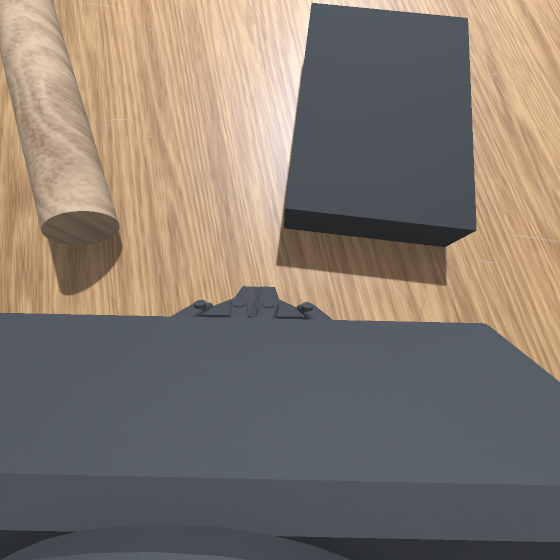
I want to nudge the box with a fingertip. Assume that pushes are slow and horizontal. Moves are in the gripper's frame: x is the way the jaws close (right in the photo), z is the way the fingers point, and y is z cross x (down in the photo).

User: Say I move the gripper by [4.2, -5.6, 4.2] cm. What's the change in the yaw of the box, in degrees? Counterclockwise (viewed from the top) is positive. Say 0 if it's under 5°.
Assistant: 0

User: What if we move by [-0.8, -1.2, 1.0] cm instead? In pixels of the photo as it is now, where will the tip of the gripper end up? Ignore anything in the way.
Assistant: [243, 269]

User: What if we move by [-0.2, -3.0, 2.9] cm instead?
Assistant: [259, 224]
